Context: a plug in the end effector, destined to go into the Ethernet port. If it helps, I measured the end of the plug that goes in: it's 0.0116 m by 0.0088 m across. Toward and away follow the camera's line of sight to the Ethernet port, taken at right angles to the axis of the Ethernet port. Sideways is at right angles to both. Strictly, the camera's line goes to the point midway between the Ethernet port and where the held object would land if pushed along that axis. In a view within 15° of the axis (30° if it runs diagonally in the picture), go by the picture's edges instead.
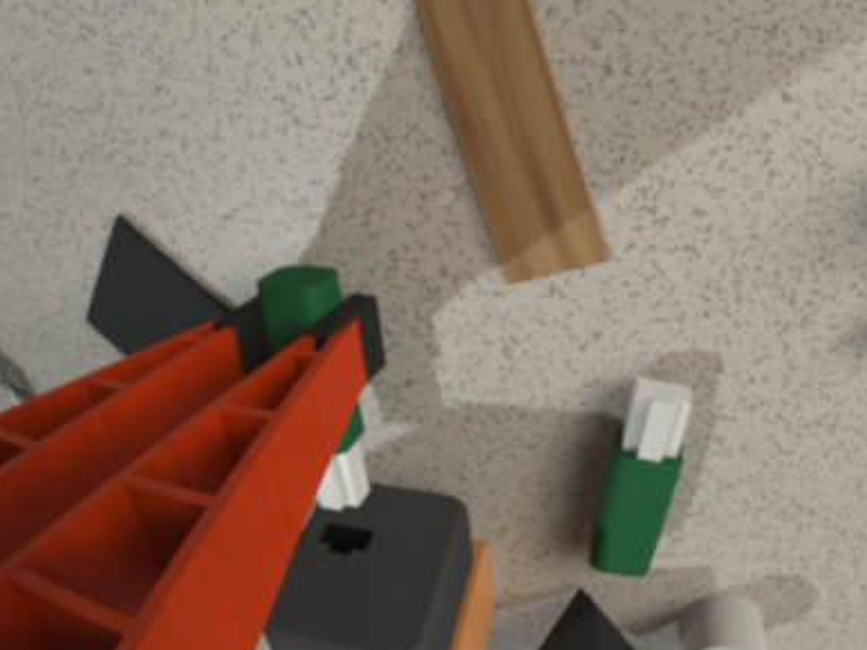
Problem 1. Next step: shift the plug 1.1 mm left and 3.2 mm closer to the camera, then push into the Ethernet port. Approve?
Not yet. Swing the plug's tail end 7° closer to the camera, pivoting on its tip. Twist it 4° counterclockwise, as seen from its tail end. Then make that move, and guide it straight in.
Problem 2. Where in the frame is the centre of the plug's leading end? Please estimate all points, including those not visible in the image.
(341, 495)
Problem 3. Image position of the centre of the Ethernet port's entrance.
(346, 536)
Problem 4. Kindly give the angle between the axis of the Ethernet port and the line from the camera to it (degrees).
46
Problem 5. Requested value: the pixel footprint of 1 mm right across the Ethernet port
4.2
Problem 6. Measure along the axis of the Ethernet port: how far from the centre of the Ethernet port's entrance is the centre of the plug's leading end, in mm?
9.8 mm
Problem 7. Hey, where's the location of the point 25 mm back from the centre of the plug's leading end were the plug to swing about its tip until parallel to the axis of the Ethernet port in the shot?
(323, 404)
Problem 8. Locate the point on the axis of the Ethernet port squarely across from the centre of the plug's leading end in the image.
(338, 505)
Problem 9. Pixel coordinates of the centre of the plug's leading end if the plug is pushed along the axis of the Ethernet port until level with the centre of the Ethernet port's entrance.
(348, 526)
